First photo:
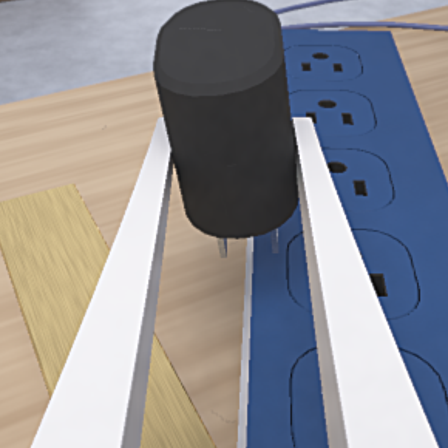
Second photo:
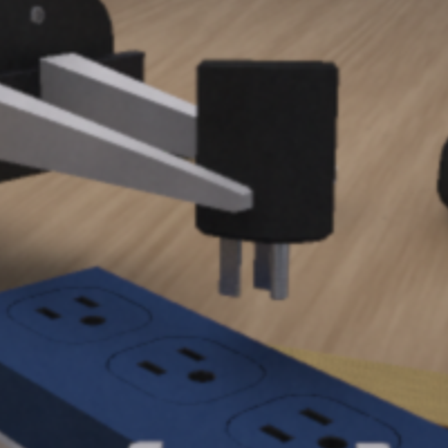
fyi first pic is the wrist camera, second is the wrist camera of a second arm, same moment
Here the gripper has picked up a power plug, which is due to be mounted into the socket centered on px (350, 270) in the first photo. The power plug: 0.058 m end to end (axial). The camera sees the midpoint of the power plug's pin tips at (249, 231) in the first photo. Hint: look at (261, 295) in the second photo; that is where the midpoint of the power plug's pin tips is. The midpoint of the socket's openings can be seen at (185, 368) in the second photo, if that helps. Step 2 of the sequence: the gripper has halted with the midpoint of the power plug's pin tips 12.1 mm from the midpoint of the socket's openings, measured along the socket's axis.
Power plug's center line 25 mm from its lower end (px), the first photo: (236, 156)
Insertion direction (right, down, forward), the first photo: [0.01, 0.90, 0.43]
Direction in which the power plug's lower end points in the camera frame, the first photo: [0.14, 0.81, 0.56]
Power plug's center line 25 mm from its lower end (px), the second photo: (263, 196)
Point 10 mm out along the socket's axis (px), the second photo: (186, 330)
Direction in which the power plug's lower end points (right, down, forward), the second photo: [-0.02, 0.97, 0.24]
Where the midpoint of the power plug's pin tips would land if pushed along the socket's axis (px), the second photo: (259, 339)
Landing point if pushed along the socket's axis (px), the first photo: (248, 269)

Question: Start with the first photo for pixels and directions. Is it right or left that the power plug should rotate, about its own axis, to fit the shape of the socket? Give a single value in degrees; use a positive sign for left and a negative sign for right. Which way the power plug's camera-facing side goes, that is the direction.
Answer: 3

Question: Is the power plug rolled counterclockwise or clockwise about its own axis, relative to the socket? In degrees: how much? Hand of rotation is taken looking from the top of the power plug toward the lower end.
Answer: 3° counterclockwise

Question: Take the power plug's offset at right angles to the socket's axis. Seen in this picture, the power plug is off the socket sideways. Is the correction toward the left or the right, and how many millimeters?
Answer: Toward the right, 26 mm

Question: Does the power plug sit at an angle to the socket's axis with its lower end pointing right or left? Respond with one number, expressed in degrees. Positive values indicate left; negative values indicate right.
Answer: -6

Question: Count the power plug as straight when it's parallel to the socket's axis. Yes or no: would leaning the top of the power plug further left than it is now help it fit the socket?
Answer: no

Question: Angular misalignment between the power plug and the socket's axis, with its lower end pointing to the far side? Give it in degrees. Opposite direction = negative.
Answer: 10

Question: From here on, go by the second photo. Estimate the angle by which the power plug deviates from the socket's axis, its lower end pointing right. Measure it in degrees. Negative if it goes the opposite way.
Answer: 1
